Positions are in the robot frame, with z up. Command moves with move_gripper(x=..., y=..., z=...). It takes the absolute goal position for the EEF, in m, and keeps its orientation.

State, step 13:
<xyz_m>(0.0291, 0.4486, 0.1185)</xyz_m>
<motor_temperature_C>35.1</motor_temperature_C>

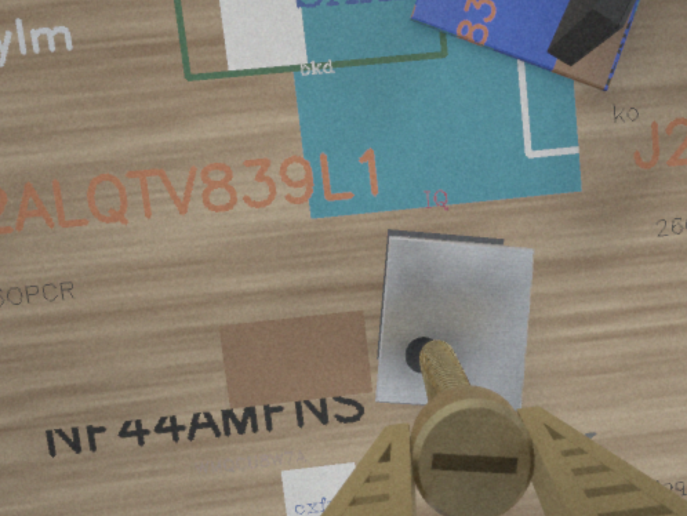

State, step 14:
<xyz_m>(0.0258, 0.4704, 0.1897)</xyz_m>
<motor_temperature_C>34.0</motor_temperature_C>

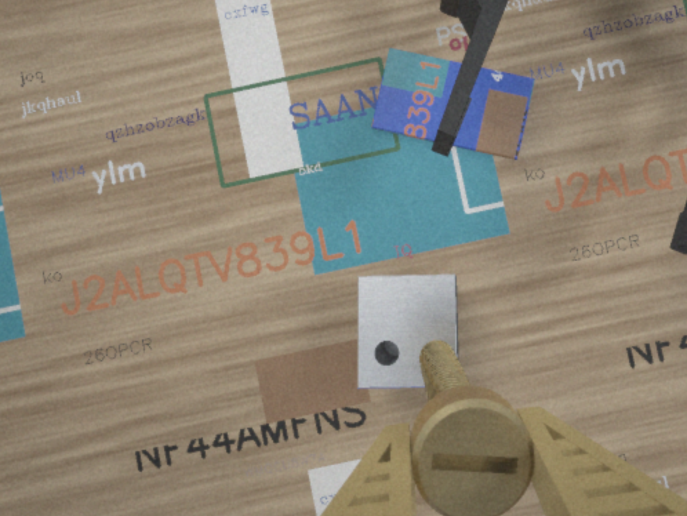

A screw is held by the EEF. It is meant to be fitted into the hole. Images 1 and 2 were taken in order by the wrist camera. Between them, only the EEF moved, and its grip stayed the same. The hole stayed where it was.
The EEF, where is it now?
(0.0258, 0.4704, 0.1897)
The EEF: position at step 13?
(0.0291, 0.4486, 0.1185)
